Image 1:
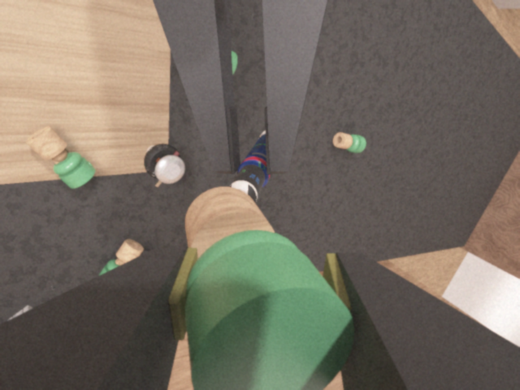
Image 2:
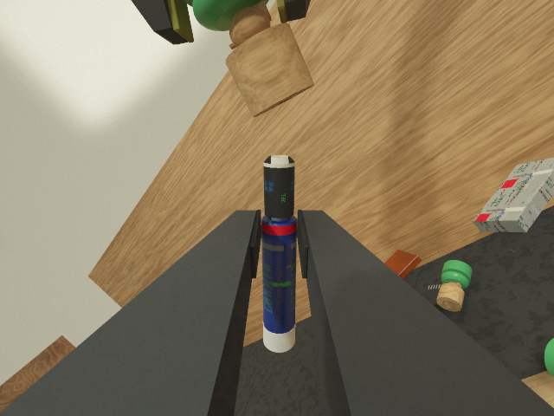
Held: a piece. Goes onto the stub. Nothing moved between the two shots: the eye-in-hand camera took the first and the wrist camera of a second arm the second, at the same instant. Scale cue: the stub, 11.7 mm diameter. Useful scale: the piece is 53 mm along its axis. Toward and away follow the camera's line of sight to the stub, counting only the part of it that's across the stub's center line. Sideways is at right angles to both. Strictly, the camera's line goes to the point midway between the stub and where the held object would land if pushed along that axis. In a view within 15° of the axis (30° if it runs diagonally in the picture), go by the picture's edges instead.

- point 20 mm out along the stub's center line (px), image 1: (225, 225)
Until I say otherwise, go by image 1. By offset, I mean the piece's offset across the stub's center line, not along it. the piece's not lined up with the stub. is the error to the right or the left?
to the left
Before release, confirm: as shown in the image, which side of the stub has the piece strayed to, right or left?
Left
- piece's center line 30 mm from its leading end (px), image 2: (240, 9)
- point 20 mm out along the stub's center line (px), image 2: (279, 97)
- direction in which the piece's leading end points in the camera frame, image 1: [-0.28, -0.36, 0.89]
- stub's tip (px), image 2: (279, 156)
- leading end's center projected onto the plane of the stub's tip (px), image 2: (282, 156)
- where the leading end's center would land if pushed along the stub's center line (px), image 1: (236, 196)
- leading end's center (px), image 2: (283, 101)
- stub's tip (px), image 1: (240, 198)
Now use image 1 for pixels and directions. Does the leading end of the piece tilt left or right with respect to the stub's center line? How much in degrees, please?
left, 22°
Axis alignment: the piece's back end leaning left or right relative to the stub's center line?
right
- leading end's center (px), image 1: (222, 220)
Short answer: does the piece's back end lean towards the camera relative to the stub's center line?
yes
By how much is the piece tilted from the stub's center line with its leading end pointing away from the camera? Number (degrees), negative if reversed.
+16
